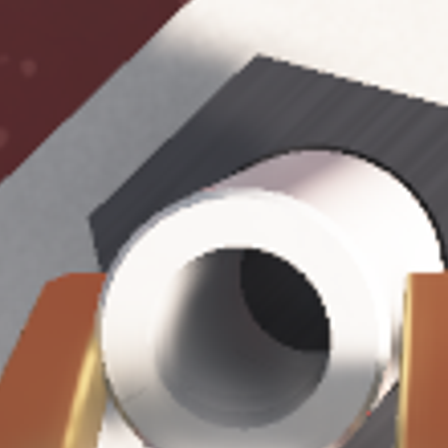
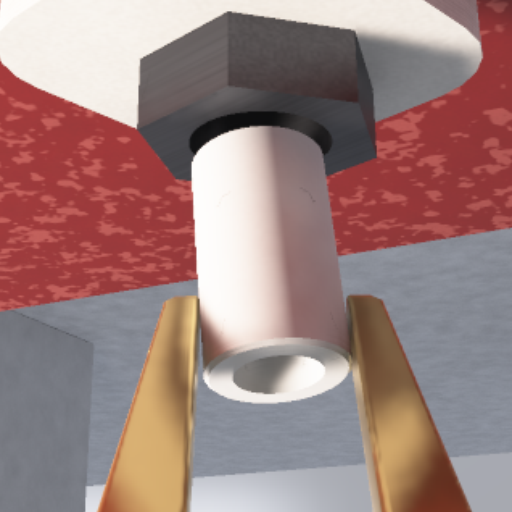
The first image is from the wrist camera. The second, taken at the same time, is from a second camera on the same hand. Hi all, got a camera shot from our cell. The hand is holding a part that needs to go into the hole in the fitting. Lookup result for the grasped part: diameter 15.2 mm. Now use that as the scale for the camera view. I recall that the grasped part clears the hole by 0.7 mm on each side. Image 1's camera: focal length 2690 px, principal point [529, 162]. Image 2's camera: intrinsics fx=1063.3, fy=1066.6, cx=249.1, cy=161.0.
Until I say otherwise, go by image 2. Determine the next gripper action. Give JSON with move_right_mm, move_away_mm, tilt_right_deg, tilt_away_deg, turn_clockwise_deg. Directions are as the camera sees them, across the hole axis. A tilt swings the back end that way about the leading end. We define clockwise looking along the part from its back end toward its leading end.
{"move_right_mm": 0.4, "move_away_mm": 0.0, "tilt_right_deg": -4, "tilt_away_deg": 10, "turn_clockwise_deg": 0}
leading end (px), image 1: [316, 276]
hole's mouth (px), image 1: [314, 279]
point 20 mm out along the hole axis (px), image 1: [283, 257]
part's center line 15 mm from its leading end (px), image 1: [275, 309]
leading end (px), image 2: [257, 166]
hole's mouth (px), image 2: [260, 144]
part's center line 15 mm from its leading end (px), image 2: [269, 281]
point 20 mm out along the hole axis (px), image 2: [262, 311]
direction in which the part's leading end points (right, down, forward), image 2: [-0.08, -0.82, 0.57]
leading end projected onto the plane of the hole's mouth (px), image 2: [257, 144]
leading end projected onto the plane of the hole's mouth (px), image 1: [320, 279]
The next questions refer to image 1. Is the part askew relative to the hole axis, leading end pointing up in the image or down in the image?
up
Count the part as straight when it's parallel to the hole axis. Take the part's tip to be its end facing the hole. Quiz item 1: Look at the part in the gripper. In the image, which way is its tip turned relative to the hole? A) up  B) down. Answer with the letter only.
A
